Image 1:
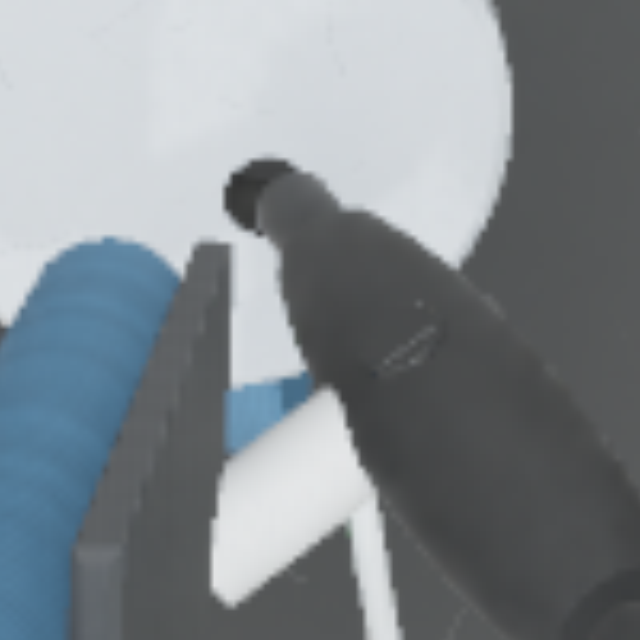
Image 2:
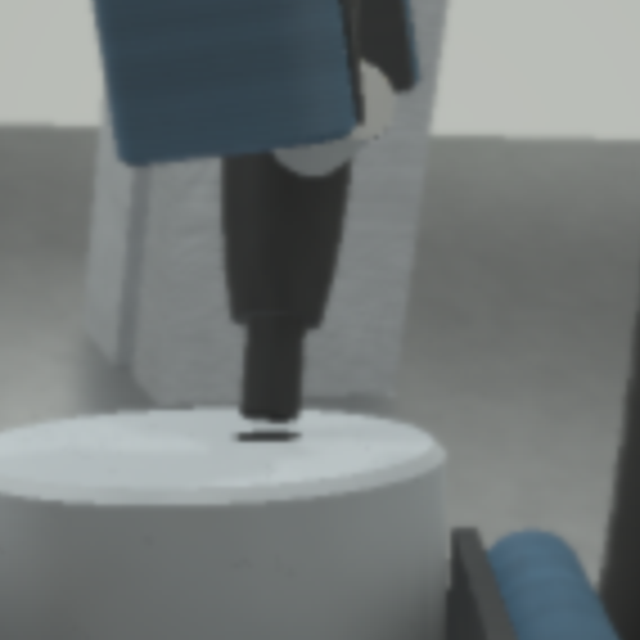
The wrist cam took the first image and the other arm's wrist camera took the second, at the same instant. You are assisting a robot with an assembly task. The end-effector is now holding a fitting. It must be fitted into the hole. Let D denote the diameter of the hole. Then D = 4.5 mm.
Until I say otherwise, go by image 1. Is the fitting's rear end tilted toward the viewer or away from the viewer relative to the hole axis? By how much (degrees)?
Away, 1°
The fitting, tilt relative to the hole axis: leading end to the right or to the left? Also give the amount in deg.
Left, 19°
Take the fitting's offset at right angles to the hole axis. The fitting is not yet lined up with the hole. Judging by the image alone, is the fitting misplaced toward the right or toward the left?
Toward the right
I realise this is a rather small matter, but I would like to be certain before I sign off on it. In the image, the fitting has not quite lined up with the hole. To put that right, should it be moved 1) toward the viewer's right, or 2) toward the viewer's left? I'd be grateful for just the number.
2
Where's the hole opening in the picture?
(267, 197)
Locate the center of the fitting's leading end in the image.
(291, 204)
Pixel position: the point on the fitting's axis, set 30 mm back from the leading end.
(545, 533)
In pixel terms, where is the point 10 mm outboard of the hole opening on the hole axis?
(267, 295)
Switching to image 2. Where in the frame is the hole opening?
(267, 436)
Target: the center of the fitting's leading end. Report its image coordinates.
(269, 417)
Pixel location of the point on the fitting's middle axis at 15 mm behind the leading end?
(284, 196)
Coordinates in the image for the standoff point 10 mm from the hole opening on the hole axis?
(265, 279)
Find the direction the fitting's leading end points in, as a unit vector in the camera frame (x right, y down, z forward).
[-0.05, 0.95, -0.30]
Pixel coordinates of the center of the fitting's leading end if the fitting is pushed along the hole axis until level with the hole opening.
(270, 433)
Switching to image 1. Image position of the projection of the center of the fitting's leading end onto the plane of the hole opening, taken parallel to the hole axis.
(290, 195)
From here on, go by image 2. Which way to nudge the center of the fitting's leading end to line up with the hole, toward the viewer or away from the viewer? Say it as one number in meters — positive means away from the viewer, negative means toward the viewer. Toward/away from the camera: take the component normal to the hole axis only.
-0.001
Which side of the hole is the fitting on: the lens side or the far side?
the far side
